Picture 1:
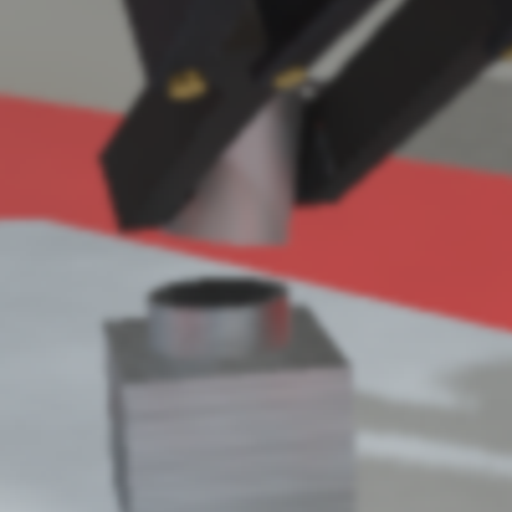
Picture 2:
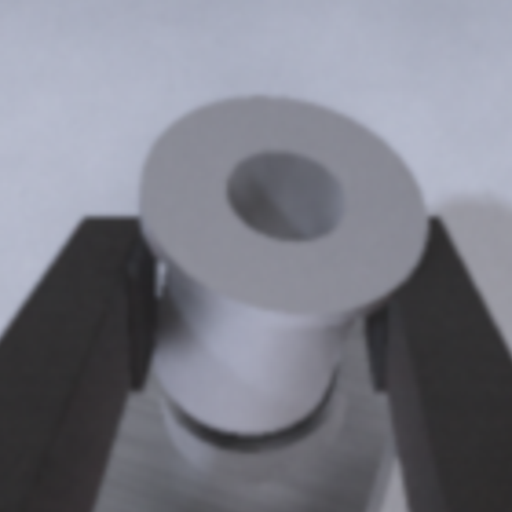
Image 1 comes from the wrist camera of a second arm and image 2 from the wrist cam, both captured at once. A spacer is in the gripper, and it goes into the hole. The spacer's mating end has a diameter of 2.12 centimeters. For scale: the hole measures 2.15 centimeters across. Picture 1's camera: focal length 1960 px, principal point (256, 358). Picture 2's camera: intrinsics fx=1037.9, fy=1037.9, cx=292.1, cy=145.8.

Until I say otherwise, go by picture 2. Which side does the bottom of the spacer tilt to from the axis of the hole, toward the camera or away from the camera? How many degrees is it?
Toward, 1°
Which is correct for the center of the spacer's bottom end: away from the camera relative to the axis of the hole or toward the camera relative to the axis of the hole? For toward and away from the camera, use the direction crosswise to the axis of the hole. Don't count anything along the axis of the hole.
Toward
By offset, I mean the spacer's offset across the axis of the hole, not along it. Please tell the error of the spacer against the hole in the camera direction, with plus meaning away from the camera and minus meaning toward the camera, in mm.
-4.3 mm
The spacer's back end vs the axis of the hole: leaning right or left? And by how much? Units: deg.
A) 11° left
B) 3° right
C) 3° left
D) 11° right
D
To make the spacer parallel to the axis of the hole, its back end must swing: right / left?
Left
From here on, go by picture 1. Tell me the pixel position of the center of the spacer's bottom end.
(223, 237)
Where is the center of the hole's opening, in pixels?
(217, 292)
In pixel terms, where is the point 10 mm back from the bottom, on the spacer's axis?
(230, 176)
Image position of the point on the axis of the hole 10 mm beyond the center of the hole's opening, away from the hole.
(215, 234)
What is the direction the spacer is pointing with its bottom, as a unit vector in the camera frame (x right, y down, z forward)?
[-0.11, 0.98, 0.15]
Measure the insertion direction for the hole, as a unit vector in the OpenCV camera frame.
[0.04, 0.96, 0.27]
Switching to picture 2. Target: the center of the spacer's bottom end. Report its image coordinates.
(243, 351)
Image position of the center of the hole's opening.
(252, 364)
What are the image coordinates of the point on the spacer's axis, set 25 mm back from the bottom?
(282, 209)
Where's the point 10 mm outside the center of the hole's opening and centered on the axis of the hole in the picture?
(250, 320)
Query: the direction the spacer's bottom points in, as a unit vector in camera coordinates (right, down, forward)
[-0.19, 0.70, 0.69]
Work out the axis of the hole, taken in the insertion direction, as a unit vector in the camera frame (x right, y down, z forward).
[0.00, 0.68, 0.73]
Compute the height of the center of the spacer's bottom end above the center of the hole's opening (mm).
10.3 mm
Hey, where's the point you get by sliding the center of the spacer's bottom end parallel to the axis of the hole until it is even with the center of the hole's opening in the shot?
(246, 395)
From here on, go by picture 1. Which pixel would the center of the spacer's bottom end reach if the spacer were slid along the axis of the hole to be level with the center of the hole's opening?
(226, 298)
